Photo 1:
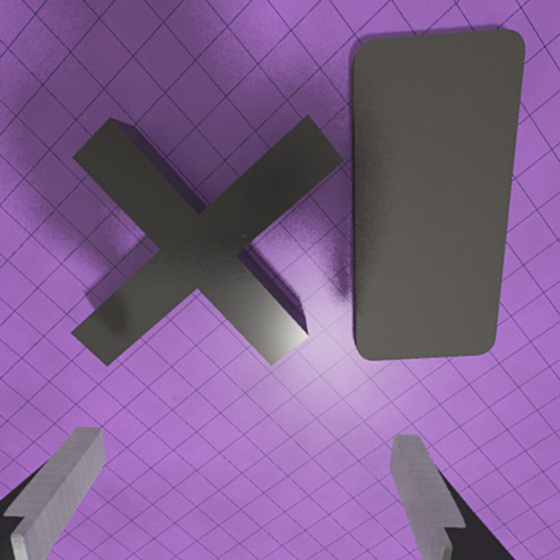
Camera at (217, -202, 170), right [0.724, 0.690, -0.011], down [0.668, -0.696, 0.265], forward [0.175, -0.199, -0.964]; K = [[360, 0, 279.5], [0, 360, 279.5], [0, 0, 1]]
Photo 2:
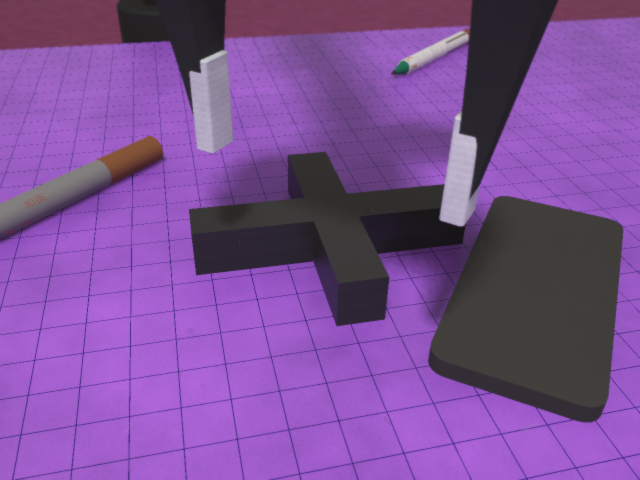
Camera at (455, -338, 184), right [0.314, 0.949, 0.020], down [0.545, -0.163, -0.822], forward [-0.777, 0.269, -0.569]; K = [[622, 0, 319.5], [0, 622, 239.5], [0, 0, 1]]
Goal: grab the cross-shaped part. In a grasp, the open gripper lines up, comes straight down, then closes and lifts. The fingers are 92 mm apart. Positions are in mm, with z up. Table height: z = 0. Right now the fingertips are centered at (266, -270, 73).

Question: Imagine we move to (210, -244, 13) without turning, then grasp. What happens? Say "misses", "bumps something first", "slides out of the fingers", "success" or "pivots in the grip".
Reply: success

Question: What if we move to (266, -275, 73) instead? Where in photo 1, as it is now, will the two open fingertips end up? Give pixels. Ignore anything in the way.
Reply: (95, 453) and (379, 460)

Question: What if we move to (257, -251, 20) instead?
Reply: (171, 324) and (376, 328)
